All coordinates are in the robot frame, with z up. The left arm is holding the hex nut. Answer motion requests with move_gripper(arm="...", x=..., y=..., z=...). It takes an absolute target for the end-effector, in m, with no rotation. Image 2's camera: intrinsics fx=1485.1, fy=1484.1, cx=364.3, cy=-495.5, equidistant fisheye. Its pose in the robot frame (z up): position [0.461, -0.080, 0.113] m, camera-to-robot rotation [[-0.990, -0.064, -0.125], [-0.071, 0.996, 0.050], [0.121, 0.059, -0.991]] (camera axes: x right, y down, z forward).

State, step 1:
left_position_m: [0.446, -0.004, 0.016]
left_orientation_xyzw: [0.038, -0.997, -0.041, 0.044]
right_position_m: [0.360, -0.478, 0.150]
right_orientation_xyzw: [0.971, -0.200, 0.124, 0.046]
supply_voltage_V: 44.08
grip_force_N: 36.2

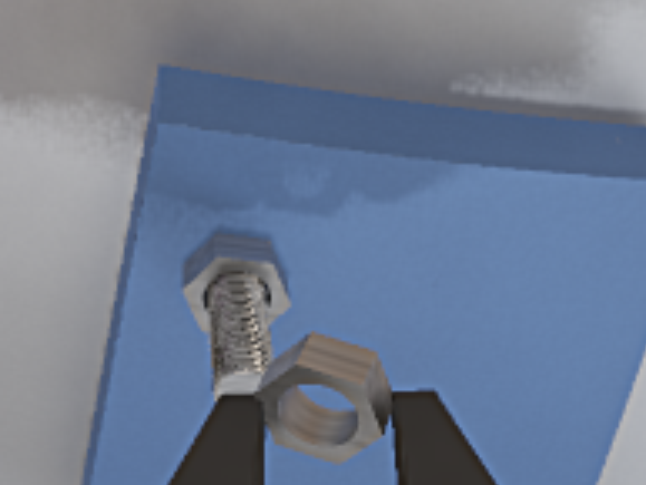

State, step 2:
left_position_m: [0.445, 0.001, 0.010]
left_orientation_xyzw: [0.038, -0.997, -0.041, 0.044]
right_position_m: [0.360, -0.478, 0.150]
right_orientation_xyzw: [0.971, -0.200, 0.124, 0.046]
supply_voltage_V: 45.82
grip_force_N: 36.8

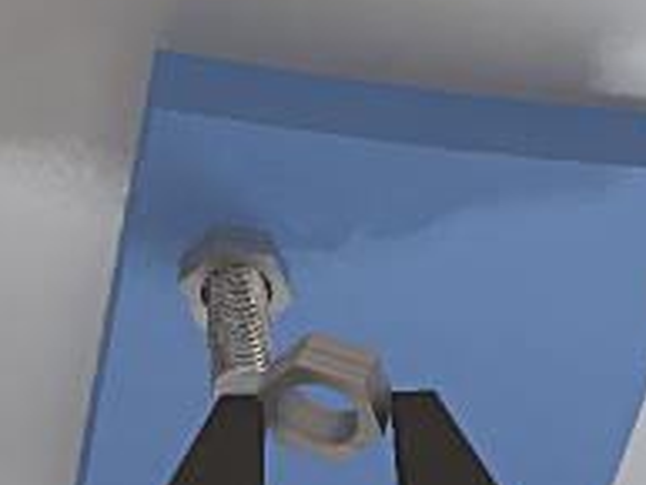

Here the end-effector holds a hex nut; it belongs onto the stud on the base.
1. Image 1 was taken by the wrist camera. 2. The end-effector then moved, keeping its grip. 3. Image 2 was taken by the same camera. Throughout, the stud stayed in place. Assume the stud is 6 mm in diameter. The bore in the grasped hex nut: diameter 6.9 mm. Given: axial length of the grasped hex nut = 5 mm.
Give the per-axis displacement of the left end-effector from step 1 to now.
[-0.001, 0.005, -0.006]
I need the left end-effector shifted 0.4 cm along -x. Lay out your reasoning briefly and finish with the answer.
Now at [0.445, 0.001, 0.010]
Move by [-0.004, 0.000, 0.000]
x: 0.445 - 0.004 = 0.441
y: 0.001 + 0.000 = 0.001
z: 0.010 + 0.000 = 0.010
Answer: move_gripper(arm="left", x=0.441, y=0.001, z=0.010)
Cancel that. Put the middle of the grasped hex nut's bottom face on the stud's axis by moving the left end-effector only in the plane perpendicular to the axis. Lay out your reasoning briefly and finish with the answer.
Now at [0.445, 0.001, 0.010]
Move by [0.007, 0.004, 0.000]
x: 0.445 + 0.007 = 0.452
y: 0.001 + 0.004 = 0.005
z: 0.010 + 0.000 = 0.010
Answer: move_gripper(arm="left", x=0.452, y=0.005, z=0.010)
